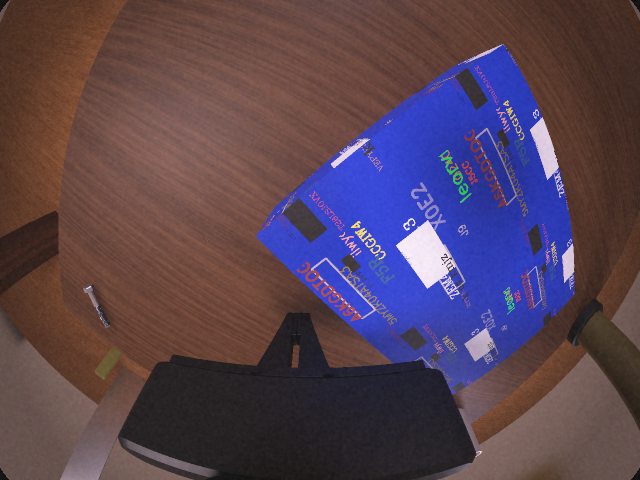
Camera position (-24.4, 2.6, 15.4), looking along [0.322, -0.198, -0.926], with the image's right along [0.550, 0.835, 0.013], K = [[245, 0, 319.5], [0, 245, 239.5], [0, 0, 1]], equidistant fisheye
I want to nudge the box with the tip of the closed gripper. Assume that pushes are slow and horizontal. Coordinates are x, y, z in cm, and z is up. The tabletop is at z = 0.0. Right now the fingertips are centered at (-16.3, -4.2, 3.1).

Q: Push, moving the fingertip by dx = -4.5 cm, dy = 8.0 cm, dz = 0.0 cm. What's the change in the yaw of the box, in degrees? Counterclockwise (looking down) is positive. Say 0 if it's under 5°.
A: -25

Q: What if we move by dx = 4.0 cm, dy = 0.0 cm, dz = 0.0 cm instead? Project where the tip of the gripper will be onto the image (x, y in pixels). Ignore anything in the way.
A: (331, 351)

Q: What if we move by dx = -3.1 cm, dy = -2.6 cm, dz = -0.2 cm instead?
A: (239, 299)
